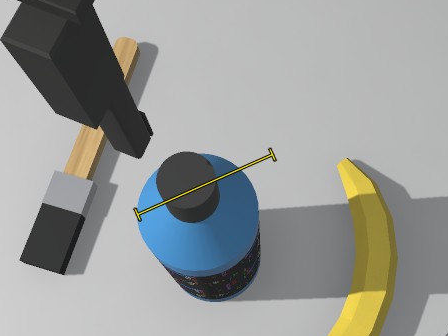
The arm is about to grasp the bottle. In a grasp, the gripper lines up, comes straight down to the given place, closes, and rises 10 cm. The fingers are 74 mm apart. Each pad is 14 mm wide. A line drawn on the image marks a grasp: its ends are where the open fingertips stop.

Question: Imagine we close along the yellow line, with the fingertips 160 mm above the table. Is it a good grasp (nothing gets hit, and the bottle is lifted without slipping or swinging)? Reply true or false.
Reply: true
